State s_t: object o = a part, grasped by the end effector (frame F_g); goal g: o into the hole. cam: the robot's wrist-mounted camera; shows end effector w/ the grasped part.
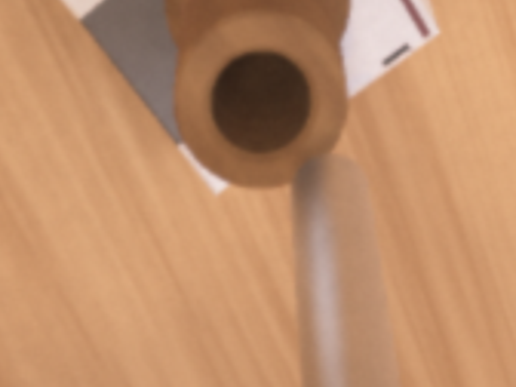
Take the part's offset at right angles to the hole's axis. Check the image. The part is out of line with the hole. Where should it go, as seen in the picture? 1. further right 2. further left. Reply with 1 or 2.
2
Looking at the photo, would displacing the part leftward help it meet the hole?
Yes
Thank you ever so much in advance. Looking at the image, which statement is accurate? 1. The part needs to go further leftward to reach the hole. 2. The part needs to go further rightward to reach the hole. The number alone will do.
1
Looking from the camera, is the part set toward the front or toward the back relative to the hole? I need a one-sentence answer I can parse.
It is set toward the back.
